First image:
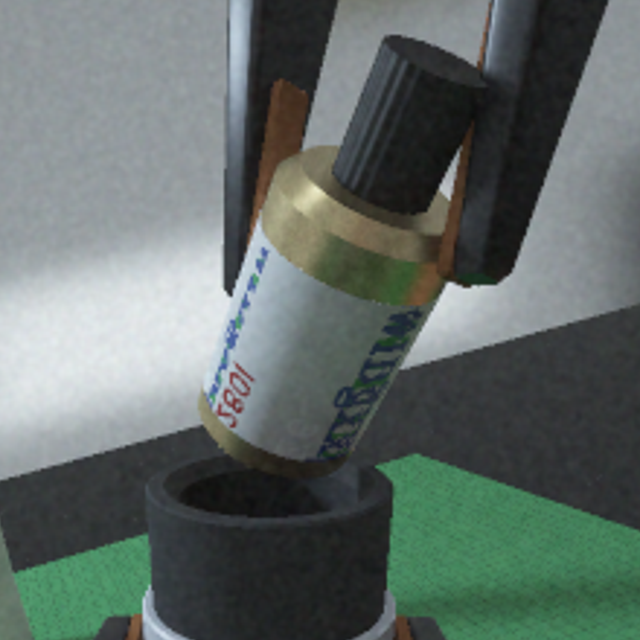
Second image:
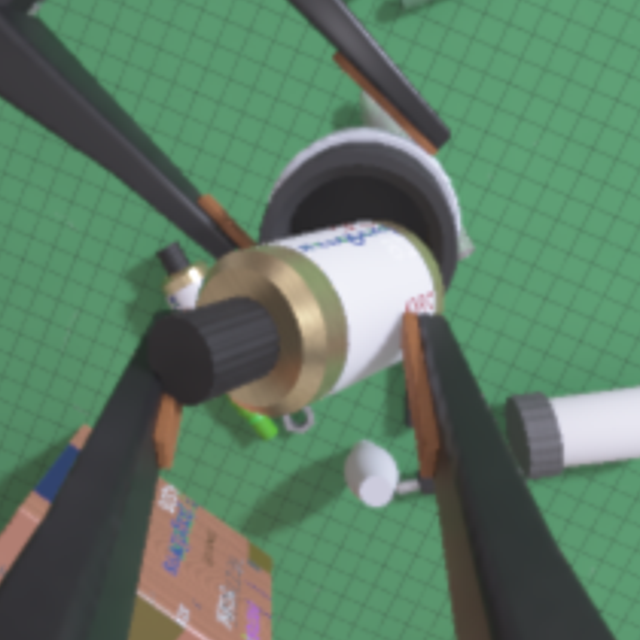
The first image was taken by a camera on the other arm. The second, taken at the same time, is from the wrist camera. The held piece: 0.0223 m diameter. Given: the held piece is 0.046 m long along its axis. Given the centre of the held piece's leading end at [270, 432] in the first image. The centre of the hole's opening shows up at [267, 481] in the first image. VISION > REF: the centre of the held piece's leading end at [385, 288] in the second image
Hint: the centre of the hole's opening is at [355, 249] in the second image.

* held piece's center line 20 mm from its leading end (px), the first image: [327, 305]
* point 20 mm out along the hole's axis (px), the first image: [269, 324]
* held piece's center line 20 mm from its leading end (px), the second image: [311, 314]
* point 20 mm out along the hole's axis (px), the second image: [349, 280]
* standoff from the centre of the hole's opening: 0.0048 m
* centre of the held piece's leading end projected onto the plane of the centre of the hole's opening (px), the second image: [385, 281]
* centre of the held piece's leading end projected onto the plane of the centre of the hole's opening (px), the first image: [270, 465]

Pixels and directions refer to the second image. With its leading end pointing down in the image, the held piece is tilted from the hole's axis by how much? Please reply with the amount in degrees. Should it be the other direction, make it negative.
0.8

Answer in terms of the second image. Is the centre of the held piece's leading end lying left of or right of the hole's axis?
right

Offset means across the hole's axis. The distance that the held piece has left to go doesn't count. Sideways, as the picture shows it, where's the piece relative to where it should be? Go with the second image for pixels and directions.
Too far right

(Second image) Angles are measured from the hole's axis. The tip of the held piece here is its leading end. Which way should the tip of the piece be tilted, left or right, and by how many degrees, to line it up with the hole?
Left, 30.3 degrees

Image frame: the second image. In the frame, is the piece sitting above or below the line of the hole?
Below
